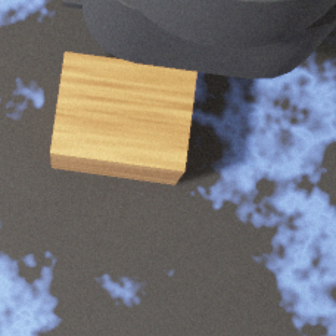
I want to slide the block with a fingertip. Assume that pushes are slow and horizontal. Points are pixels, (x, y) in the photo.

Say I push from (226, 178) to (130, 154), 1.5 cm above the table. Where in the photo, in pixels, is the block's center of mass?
(121, 120)

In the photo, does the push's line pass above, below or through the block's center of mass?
Below it

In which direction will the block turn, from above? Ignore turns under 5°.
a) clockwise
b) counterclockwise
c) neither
a
